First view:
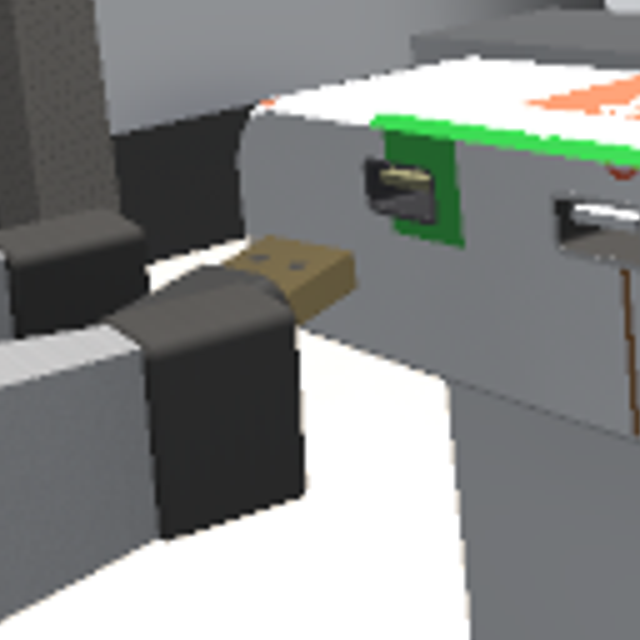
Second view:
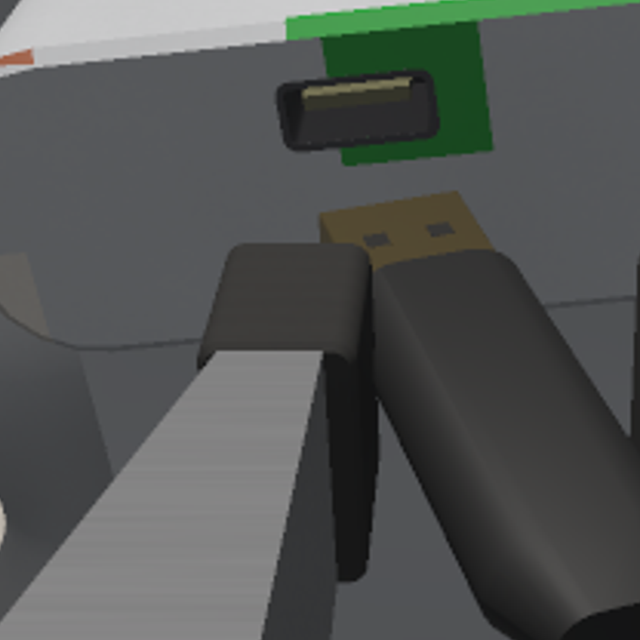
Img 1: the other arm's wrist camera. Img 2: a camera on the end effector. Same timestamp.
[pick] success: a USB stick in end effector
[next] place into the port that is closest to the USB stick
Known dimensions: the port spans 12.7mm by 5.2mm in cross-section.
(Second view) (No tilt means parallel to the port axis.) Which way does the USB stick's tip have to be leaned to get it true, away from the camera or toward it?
Away

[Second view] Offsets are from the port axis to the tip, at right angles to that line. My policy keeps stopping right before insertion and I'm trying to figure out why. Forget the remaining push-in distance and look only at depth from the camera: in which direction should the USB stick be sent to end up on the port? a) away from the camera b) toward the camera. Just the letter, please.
b

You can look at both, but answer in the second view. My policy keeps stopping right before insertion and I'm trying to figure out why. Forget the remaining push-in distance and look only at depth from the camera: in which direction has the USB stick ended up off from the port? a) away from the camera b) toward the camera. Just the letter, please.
a

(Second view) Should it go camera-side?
Yes.

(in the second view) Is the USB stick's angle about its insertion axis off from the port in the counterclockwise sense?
No.

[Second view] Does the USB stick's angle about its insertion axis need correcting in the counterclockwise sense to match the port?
Yes.

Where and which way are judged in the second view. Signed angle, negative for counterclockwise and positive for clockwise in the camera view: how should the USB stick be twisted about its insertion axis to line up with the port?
-6°

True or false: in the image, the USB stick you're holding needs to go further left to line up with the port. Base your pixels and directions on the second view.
True

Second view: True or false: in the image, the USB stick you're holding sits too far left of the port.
False

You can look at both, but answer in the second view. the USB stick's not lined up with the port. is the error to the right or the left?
to the right

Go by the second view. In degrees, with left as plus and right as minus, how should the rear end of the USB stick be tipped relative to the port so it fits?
+20°

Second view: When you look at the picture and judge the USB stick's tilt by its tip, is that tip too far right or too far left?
The tip is too far left.
